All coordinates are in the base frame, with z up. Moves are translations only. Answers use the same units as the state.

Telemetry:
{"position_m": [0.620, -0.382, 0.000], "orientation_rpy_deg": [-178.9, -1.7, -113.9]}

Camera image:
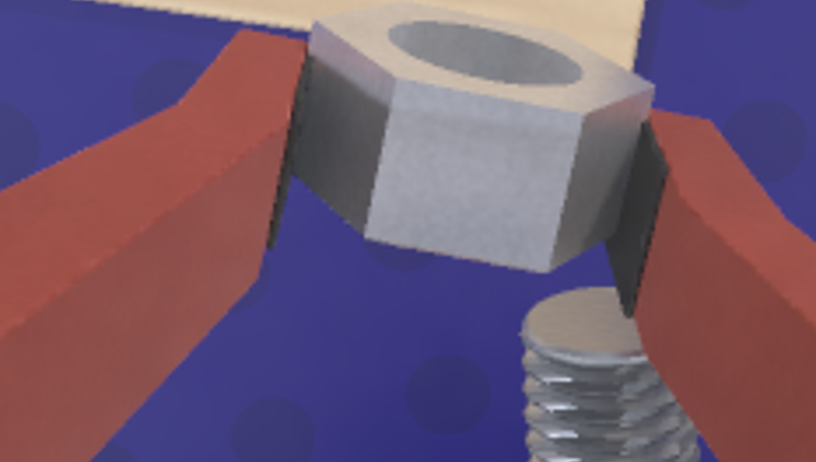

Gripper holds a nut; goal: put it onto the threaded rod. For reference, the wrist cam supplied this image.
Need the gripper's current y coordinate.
-0.382
